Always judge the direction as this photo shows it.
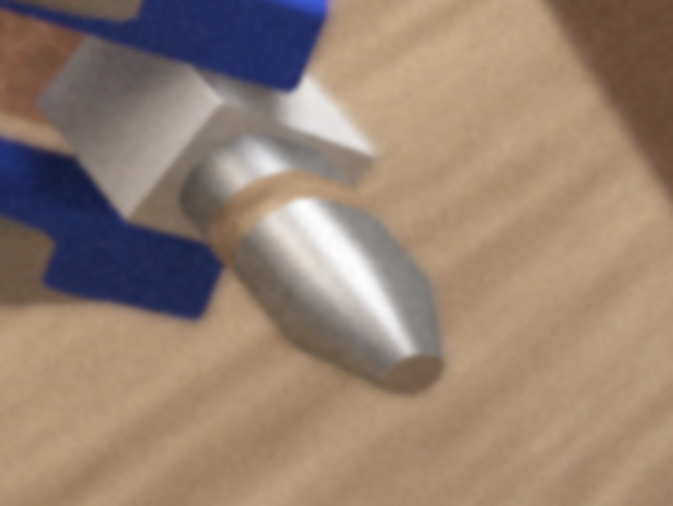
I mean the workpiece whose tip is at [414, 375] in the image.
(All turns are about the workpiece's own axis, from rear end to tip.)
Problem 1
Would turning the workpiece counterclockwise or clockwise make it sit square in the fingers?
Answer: counterclockwise
